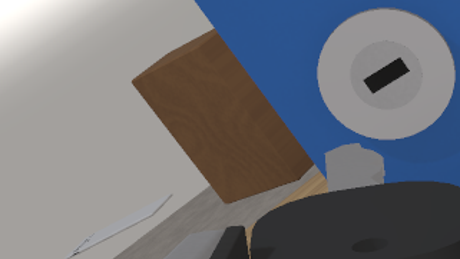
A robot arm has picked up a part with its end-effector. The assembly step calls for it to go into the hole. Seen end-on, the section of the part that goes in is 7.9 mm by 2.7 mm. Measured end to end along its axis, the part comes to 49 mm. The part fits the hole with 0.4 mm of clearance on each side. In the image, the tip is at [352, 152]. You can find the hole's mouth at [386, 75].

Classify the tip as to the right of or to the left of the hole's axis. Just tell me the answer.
Left
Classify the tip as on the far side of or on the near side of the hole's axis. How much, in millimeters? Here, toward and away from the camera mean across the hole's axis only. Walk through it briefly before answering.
Tip at [352, 152], hole at [386, 75]
Gap along the axis ≈ 47.5 mm
Pushed straight in, it lands at [383, 59]
Its miss has a component of 14.6 px to the near side
Scale that way ≈ 4.94 px/mm
Offset = 14.6 / 4.94 = 3.0 mm
Final answer: Near side, 3.0 mm
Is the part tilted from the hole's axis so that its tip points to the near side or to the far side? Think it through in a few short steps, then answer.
Tip at [352, 152]
30 mm back along its center line: [364, 220]
If it were straight, that would be at [320, 246]
The difference has a component of 35.1 px to the near side
At about 7.61 px/mm, that's 35.1 / 7.61 = 4.6 mm
Its back end leans asin(4.6 / 30) = 9° that way, so its tip points to the far side
Final answer: Far side
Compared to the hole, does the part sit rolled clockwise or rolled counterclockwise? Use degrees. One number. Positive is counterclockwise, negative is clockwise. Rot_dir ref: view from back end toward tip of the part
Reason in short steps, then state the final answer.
Across its tip, its midline runs from [344, 153] to [360, 151]
Matched to the hole, that would run from [345, 157] to [359, 148]
So it's rolled about 28° clockwise
Final answer: -28
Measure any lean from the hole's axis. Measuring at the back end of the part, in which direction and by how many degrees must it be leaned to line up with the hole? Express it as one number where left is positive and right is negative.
+8°
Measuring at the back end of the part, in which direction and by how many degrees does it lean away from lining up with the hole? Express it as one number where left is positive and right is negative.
-8°
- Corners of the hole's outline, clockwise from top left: [362, 80], [400, 56], [410, 71], [372, 94]
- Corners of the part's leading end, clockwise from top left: [343, 145], [359, 142], [361, 160], [345, 162]
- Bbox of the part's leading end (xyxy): [343, 142, 361, 162]
